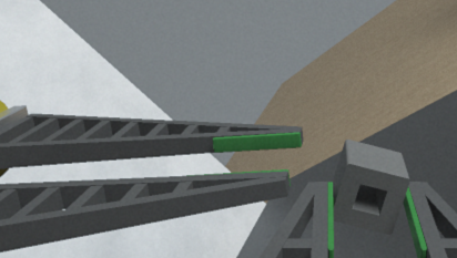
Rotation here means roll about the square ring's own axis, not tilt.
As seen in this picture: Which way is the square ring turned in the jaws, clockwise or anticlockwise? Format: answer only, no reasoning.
Clockwise

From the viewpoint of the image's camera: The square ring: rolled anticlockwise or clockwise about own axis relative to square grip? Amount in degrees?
Clockwise, 16°

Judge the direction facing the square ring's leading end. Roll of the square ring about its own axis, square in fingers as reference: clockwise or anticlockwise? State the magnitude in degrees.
Anticlockwise, 16°

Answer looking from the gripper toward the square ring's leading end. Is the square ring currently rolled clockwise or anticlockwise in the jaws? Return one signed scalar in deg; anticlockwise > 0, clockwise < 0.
-16
